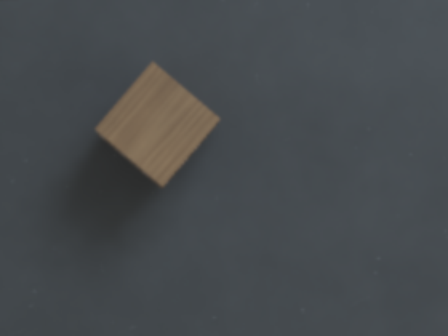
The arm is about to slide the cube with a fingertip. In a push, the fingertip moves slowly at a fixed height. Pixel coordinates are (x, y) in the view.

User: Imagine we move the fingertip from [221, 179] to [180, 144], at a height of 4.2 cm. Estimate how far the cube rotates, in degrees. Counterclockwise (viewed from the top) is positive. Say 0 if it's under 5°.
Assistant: 0
